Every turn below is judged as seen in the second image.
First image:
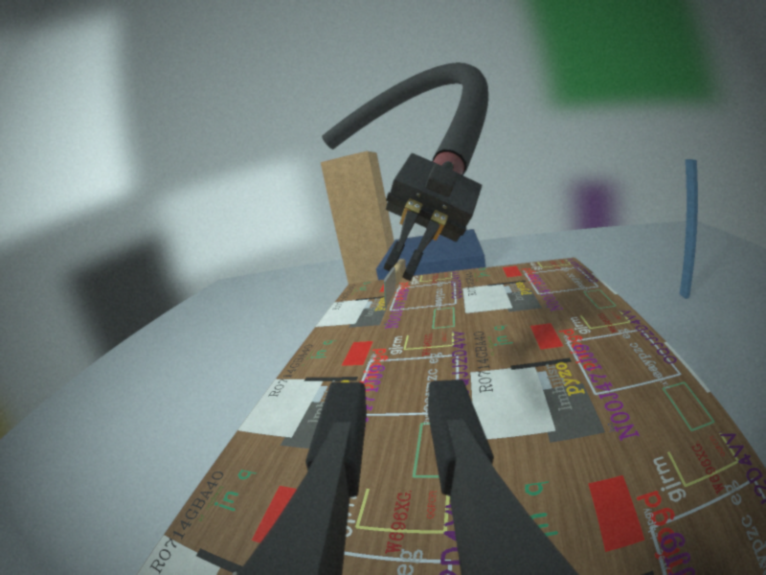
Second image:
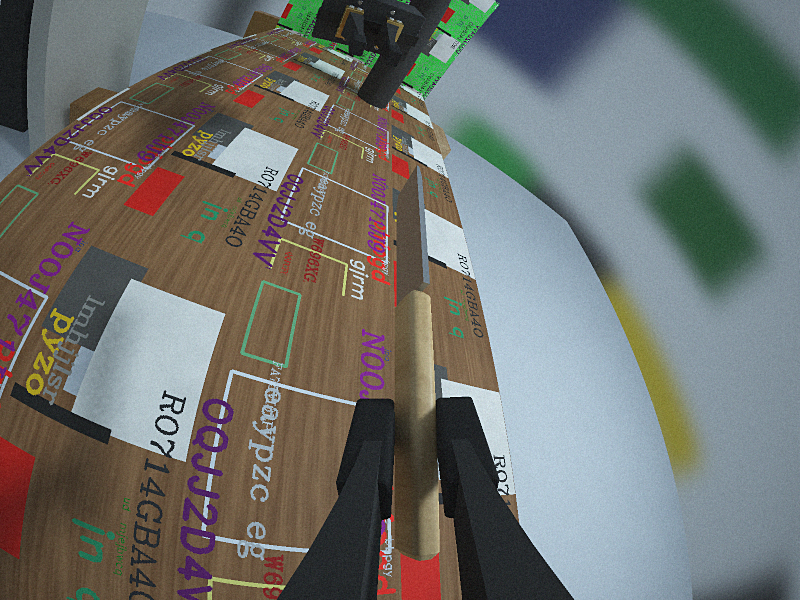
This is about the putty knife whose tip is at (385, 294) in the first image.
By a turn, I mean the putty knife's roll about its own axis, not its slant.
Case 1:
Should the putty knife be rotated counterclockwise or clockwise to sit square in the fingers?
counterclockwise
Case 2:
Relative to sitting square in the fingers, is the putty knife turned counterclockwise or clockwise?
clockwise
